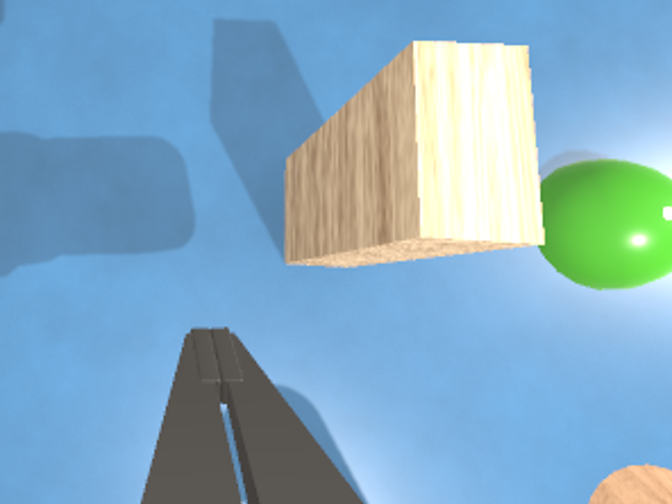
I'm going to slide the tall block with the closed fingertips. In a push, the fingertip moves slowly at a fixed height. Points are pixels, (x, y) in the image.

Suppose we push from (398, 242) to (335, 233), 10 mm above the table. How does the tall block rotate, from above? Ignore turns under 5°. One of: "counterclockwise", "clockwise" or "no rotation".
clockwise
